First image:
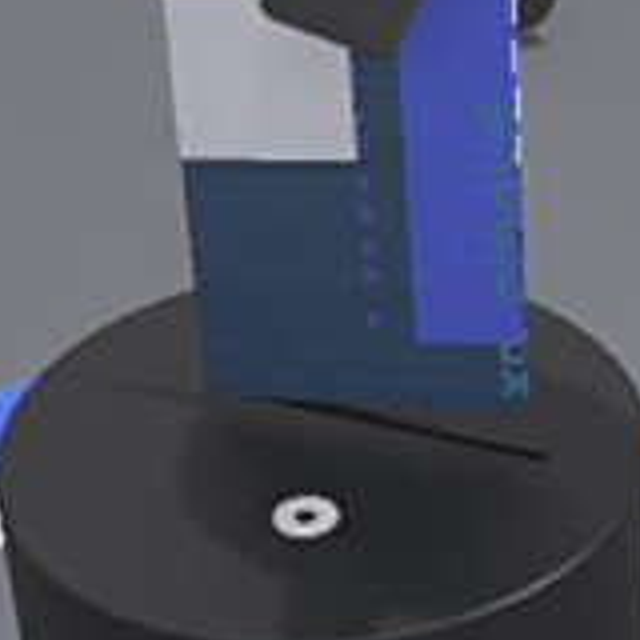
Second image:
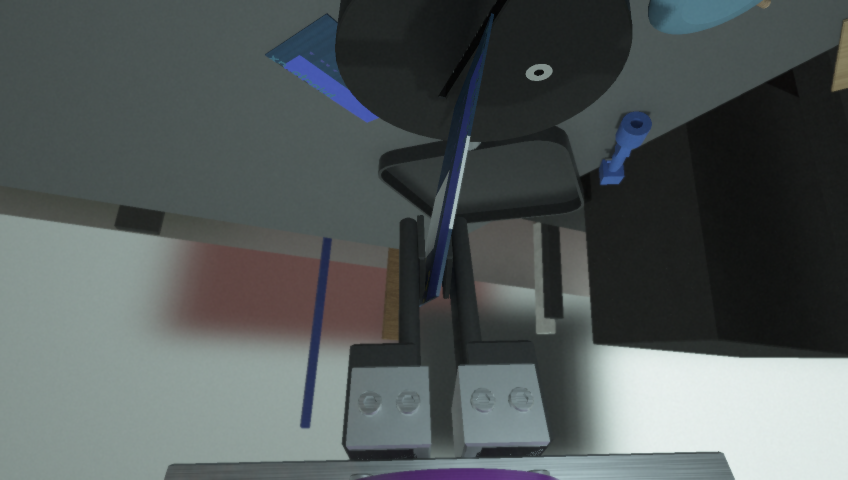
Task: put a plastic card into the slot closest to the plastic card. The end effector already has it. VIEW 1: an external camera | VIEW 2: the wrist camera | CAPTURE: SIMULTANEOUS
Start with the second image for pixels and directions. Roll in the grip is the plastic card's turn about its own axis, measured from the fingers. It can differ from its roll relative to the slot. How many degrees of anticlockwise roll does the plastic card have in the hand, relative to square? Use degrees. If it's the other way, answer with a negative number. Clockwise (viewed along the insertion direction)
-7
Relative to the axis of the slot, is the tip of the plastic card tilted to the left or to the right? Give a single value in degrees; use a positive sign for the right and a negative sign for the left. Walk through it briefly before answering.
Tip at (471, 67)
50 mm back along its center line: (444, 196)
If it were straight, that would be at (468, 197)
The difference has a component of 23.8 px to the left
At about 3.07 px/mm, that's 23.8 / 3.07 = 7.8 mm
Its tail end leans asin(7.8 / 50) = 9° that way, so its tip points to the right
=> 9
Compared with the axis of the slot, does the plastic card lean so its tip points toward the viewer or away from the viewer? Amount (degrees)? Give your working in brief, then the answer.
If it were straight, the plastic card would be seen about 52° from end-on
It's seen about 53° from end-on
Its tail end leans 53 - 52 = 1° away from the viewer, so its tip points toward the viewer
=> toward, 1°
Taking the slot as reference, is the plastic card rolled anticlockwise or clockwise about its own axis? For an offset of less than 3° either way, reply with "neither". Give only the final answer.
anticlockwise
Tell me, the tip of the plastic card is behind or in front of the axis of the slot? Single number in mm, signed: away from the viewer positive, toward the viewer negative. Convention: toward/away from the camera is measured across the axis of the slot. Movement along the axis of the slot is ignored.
2.6
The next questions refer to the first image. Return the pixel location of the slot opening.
(381, 419)
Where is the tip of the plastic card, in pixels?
(364, 403)
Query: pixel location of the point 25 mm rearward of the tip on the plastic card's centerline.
(353, 258)
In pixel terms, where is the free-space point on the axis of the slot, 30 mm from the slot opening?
(372, 259)
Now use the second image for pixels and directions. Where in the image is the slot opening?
(469, 54)
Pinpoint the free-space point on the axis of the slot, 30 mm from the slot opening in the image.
(468, 128)
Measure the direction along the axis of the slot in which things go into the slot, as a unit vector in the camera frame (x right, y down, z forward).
[0.05, -0.95, 0.30]
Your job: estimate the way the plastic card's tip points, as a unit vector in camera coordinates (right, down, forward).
[0.21, -0.95, 0.25]
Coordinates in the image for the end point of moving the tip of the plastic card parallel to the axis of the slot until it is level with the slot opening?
(471, 59)
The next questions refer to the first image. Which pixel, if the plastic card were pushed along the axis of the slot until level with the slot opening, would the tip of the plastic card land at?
(365, 422)
